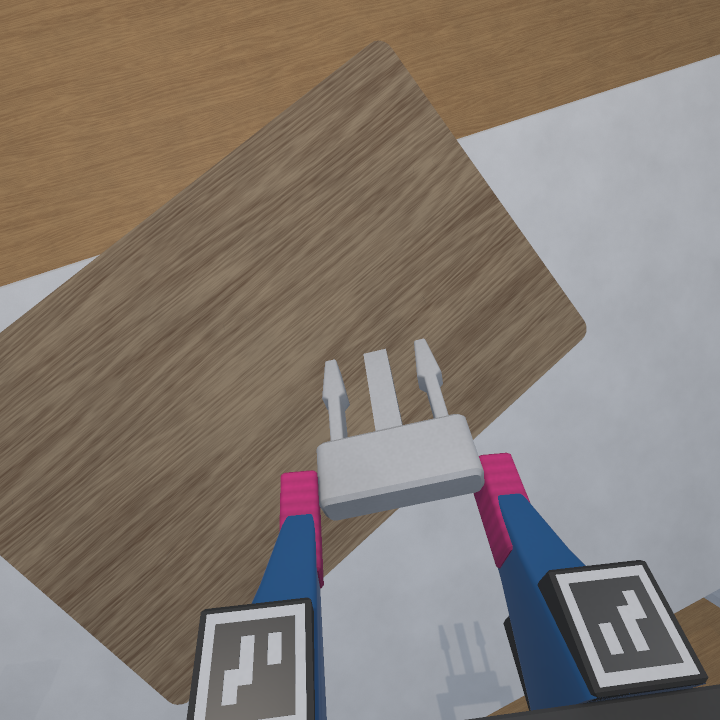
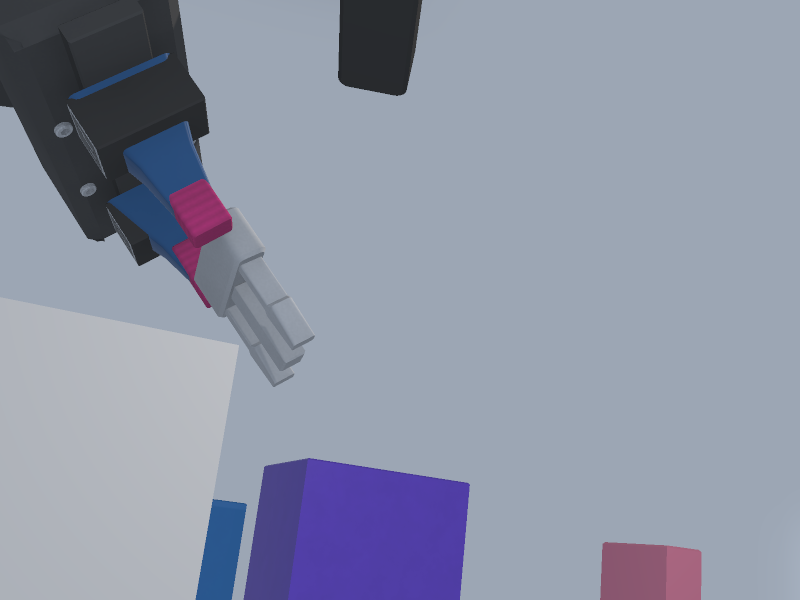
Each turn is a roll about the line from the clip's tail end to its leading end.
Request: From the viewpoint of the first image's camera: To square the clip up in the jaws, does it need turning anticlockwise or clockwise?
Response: Clockwise
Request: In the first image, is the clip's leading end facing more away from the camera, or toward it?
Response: Away
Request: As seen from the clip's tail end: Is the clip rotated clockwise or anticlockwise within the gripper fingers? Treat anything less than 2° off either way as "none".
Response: Anticlockwise
